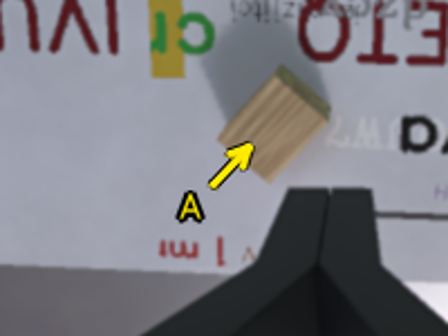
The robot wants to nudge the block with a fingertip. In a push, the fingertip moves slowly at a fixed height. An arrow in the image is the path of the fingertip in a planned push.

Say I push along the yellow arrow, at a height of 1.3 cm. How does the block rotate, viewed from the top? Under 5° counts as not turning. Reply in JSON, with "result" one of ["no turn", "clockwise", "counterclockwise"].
{"result": "no turn"}
